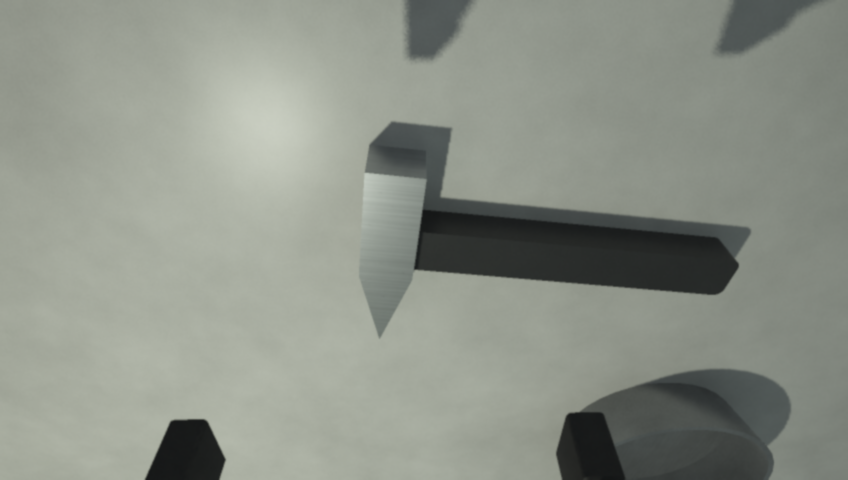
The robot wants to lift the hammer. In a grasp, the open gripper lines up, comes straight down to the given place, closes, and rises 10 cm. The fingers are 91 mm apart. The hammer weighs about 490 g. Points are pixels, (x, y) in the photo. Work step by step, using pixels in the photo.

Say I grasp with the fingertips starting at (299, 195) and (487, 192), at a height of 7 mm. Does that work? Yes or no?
Way in: clear.
The fingers overlap it by 20 mm from their tips.
Width at the pads: 28 mm
Once gripped, the pads press on it about 5° from head-on.
Weight: about 490 g
Center of mass: (407, 237), 23 mm horizontally from the middle of where it's gripped
The pads can hold that.
Answer: Yes
